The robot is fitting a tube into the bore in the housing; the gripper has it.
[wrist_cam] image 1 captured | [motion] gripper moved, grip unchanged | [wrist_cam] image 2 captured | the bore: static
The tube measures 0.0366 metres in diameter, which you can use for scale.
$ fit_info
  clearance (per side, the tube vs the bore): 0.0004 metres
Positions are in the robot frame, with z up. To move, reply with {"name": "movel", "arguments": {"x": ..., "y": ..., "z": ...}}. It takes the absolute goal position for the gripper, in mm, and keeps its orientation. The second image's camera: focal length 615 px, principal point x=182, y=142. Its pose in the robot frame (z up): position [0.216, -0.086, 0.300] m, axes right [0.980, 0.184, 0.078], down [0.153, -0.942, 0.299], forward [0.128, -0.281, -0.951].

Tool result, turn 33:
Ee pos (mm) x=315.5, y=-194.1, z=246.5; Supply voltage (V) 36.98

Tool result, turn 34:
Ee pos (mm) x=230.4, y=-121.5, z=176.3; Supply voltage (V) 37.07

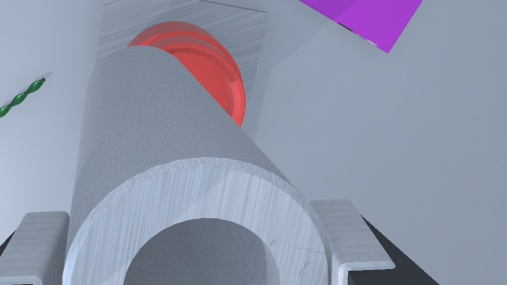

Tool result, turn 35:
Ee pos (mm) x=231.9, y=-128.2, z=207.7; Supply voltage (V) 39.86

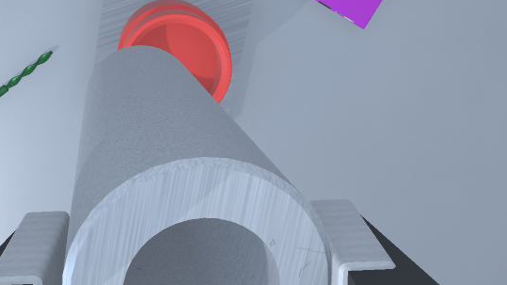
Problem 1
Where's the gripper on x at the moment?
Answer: 231.9 mm

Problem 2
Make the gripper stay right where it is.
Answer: {"name": "movel", "arguments": {"x": 231.9, "y": -128.2, "z": 207.7}}

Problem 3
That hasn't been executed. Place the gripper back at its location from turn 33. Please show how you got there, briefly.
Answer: Now at x=231.9, y=-128.2, z=207.7
Move by x=83.6, y=-65.9, z=38.8
x: 231.9 + 83.6 = 315.5
y: -128.2 - 65.9 = -194.1
z: 207.7 + 38.8 = 246.5
So: {"name": "movel", "arguments": {"x": 315.5, "y": -194.1, "z": 246.5}}
